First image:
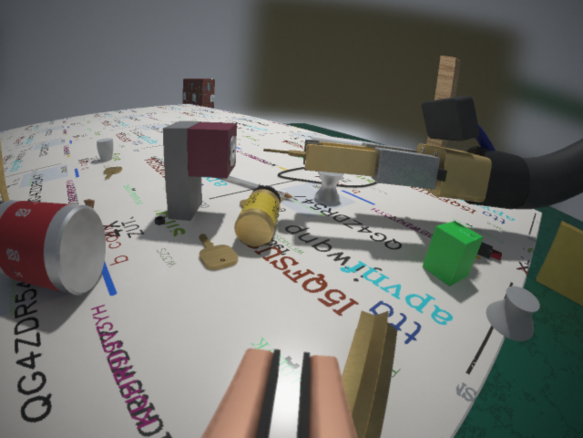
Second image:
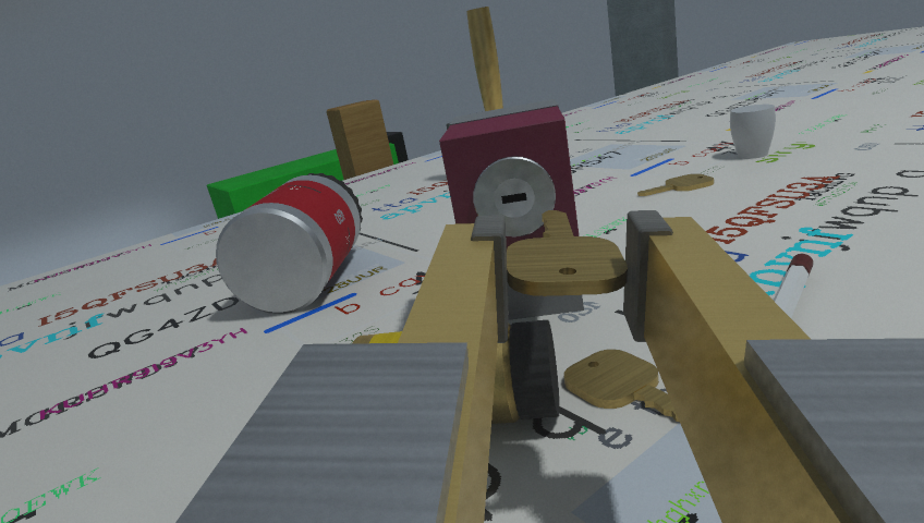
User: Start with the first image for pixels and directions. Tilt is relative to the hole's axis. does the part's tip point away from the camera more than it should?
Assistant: no
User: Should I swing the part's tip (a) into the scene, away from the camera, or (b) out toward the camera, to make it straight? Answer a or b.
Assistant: a
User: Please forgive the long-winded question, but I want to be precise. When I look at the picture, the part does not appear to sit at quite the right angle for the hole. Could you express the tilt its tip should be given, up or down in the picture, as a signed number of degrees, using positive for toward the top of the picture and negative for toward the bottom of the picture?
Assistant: -2°
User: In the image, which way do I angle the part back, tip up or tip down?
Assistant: Tip down
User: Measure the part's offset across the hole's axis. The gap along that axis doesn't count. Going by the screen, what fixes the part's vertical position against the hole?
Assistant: Bring it lower
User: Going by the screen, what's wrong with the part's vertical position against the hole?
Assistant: It's high
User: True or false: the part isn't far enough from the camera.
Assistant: False
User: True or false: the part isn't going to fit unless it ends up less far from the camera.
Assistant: True
